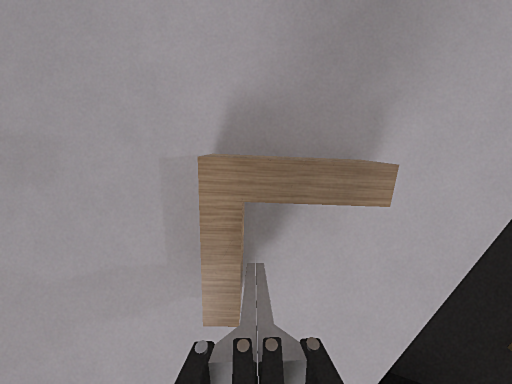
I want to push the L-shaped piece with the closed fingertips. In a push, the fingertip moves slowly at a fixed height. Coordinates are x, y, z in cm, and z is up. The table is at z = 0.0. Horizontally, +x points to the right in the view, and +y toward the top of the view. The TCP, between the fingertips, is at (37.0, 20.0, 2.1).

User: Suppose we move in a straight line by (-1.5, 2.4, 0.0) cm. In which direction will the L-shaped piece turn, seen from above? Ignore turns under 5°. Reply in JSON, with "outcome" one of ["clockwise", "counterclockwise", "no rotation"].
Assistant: {"outcome": "clockwise"}

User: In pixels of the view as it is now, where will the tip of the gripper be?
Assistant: (230, 240)

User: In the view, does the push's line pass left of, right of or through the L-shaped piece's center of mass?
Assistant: Left of it

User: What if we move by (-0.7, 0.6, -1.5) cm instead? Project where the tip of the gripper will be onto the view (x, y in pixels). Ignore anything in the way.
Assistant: (245, 254)

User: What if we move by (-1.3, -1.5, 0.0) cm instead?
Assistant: (236, 295)
